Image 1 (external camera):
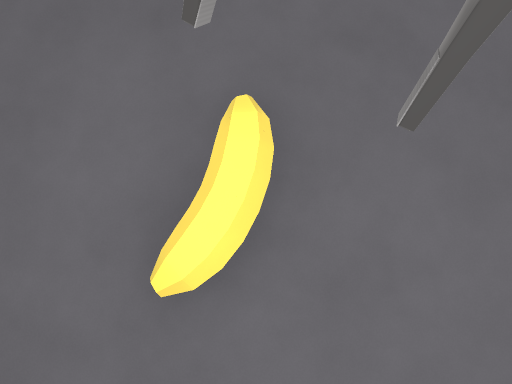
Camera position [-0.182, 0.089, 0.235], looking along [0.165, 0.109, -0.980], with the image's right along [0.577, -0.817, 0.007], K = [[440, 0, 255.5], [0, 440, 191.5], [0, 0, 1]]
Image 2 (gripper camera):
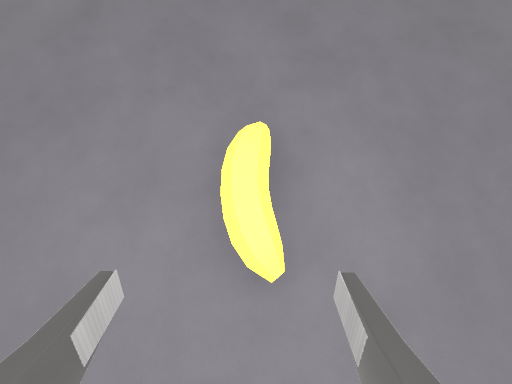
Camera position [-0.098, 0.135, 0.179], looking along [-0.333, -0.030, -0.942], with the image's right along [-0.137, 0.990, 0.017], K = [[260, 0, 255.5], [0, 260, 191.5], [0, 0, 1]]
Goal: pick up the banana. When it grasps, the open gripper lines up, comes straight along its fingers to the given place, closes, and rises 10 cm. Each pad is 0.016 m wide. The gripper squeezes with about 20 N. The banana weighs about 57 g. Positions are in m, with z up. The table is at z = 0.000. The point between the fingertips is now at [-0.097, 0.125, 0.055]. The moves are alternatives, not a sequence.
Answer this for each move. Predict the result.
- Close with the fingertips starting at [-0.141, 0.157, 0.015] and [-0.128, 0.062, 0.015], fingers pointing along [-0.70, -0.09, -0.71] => It's held firmly, and lifts cleanly.
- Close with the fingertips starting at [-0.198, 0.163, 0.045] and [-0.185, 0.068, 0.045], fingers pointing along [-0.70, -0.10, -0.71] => The fingers miss it, and close on air.
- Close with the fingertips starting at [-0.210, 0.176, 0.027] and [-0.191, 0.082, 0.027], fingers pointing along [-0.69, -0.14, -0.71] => It slips out of the fingers as they lift.
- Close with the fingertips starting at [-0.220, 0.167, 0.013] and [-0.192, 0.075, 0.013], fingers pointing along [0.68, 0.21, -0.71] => It slips out as the fingers close.
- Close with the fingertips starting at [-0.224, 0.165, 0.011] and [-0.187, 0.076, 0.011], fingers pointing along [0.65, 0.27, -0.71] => It slips out as the fingers close.
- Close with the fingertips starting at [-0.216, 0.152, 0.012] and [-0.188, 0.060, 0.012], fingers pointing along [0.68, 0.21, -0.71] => It slips out as the fingers close.
